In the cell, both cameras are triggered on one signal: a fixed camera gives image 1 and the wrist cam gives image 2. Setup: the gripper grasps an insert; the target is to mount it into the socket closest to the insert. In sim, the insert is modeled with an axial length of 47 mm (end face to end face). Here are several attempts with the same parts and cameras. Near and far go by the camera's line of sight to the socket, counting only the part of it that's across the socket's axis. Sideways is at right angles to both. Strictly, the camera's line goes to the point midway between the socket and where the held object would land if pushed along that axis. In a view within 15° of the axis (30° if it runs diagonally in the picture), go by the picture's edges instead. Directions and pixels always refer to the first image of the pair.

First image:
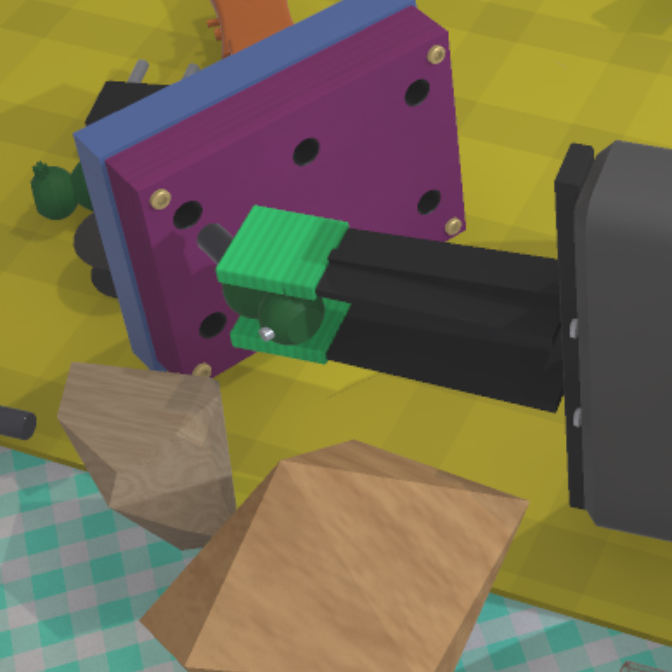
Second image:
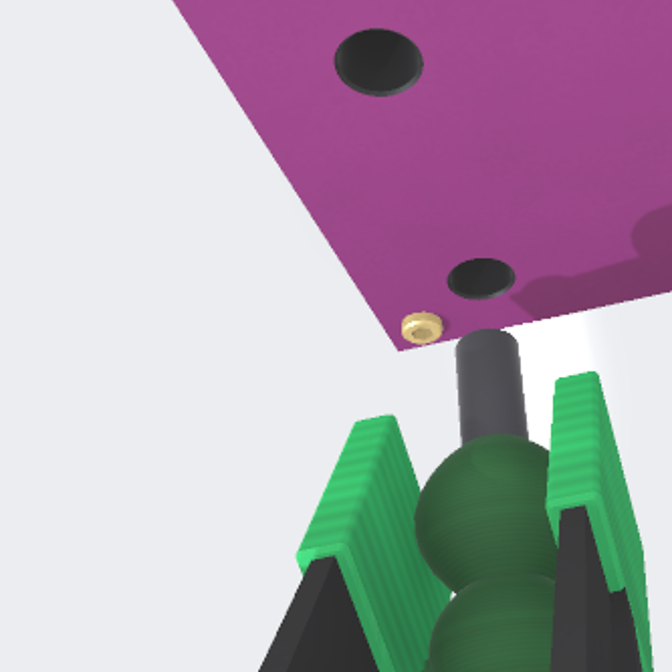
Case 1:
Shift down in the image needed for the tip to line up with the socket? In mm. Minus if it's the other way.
0.0
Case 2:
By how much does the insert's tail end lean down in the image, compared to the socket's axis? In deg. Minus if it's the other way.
0
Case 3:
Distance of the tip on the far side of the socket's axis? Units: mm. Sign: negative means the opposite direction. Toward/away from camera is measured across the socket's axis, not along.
0.0
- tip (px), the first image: (209, 235)
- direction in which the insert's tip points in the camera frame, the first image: [-0.66, -0.51, 0.54]

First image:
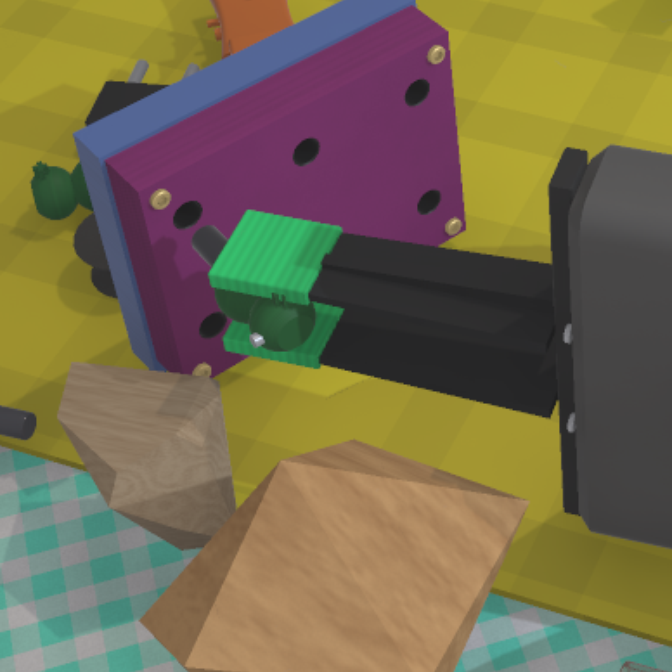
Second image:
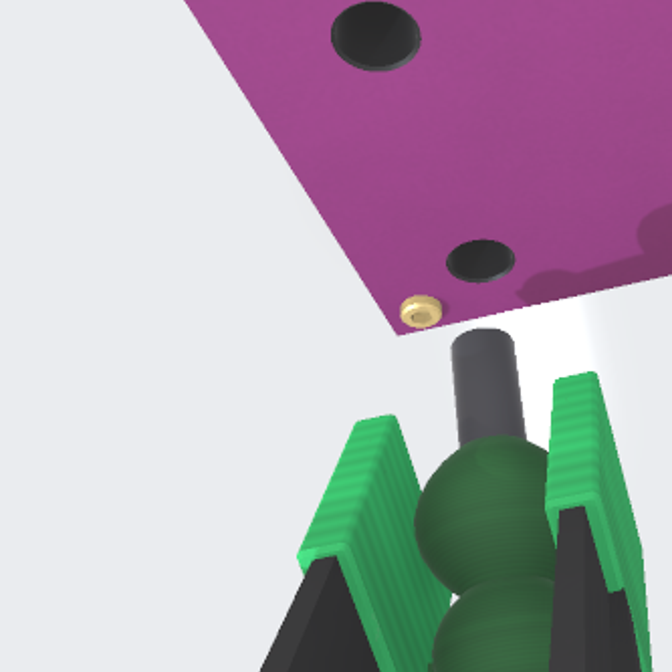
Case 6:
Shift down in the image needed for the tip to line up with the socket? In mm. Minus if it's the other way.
-1.4
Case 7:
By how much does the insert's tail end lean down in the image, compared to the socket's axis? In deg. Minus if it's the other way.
+2
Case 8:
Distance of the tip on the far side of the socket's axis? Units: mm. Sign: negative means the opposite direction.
-1.9
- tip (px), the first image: (204, 237)
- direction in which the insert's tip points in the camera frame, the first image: [-0.64, -0.54, 0.55]
